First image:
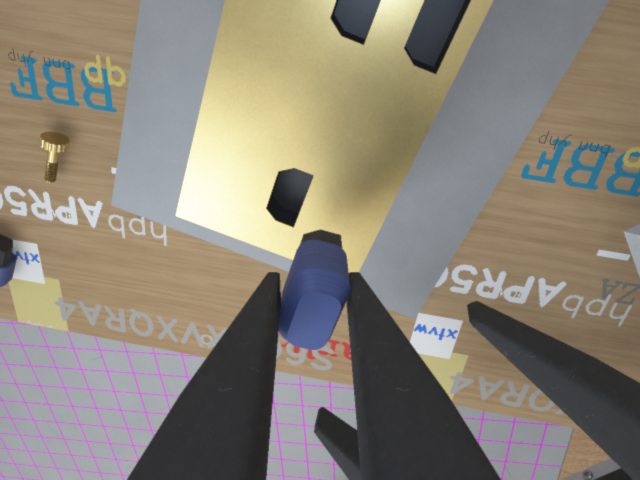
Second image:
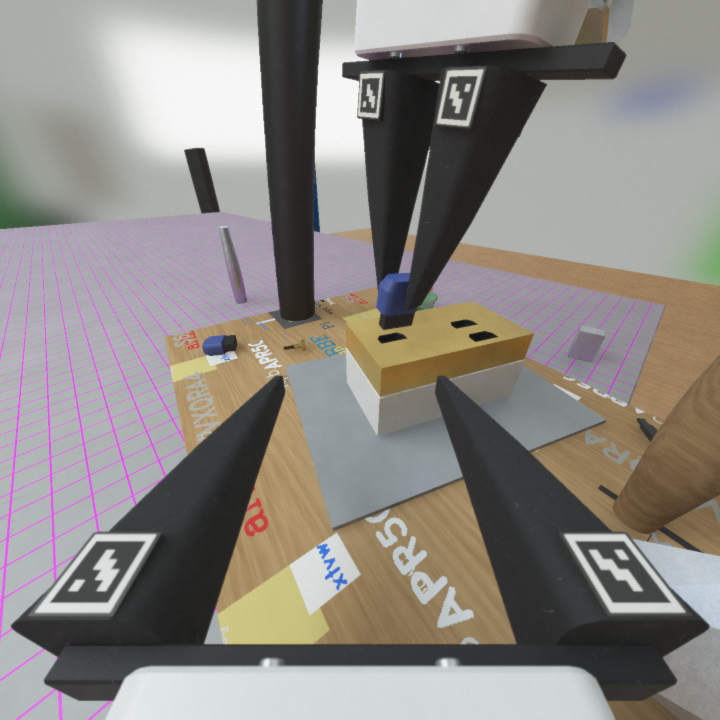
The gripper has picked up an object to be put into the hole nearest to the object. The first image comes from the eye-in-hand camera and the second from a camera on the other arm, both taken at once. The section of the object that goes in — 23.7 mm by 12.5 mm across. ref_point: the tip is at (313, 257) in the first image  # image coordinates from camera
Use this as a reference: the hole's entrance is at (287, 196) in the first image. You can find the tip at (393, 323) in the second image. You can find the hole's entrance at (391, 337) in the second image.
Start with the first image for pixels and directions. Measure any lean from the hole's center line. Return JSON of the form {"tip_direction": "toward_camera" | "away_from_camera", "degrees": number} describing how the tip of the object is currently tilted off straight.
{"tip_direction": "away_from_camera", "degrees": 3}
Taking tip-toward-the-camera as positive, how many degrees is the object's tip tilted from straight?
-3 degrees
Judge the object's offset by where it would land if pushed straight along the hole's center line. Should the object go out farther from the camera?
No
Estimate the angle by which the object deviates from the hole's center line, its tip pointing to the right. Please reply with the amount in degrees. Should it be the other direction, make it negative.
-8
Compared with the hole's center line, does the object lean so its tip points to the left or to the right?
left
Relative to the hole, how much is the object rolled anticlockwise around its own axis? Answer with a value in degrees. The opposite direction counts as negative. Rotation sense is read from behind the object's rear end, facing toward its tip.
+2
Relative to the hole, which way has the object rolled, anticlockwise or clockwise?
anticlockwise
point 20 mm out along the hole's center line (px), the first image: (277, 220)
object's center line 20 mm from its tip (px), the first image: (313, 290)
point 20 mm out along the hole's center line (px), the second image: (392, 315)
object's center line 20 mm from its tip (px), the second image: (398, 298)
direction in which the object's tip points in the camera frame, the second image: [-0.10, 0.77, 0.64]
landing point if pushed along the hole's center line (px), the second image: (391, 348)
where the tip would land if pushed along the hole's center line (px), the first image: (321, 228)
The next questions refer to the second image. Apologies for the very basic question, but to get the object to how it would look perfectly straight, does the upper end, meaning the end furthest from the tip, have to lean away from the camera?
Yes
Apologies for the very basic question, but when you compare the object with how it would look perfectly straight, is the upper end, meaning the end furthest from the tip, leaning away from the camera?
No
